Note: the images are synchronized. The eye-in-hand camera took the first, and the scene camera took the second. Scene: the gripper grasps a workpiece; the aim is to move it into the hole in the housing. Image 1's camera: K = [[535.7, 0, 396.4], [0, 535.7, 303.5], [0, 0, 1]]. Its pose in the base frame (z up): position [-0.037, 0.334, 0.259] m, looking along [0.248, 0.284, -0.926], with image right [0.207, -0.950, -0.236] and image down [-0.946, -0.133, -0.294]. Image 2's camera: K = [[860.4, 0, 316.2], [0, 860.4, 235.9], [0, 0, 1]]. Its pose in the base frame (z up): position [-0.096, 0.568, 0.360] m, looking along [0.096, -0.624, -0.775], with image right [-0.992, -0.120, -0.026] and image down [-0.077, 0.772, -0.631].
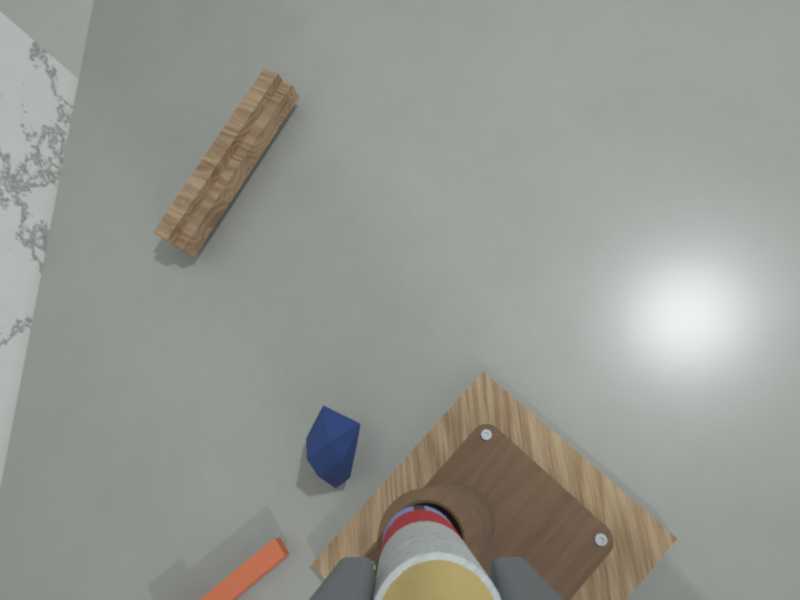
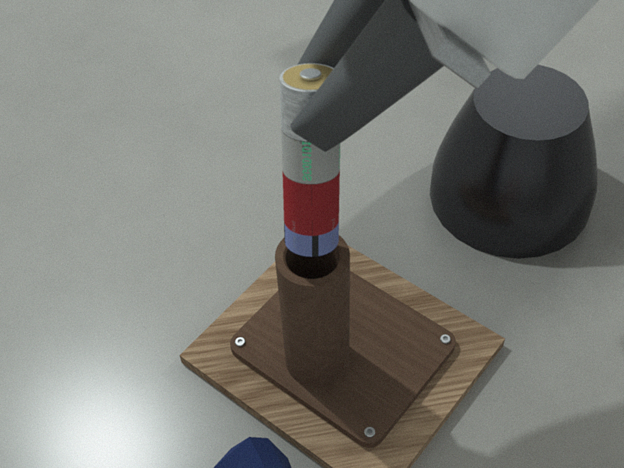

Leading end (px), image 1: (419, 545)
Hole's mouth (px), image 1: (426, 541)
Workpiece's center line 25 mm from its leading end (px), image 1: (424, 564)
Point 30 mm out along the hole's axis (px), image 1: (403, 556)
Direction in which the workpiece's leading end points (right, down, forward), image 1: [0.00, 0.26, 0.97]
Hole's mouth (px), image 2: (312, 255)
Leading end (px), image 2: (311, 240)
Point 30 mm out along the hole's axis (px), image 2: (309, 205)
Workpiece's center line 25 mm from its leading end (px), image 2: (311, 186)
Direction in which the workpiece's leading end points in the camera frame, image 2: [0.00, 0.80, 0.60]
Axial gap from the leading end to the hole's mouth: 9.6 mm
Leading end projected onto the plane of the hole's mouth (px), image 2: (312, 255)
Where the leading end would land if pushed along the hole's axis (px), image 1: (426, 541)

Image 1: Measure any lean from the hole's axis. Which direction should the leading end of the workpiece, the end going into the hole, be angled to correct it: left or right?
right

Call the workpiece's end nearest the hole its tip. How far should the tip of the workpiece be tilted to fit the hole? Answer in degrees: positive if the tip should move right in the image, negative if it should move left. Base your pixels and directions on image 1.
+14°

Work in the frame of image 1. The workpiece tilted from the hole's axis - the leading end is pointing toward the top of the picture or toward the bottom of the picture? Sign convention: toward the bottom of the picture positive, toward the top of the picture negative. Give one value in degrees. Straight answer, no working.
-3

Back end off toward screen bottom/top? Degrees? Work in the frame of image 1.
Toward screen bottom, 3°

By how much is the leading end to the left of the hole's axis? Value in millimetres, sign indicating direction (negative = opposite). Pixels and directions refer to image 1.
0.0

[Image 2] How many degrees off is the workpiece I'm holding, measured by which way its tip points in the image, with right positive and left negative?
-2°

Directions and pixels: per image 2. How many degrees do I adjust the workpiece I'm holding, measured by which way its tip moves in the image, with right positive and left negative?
2°
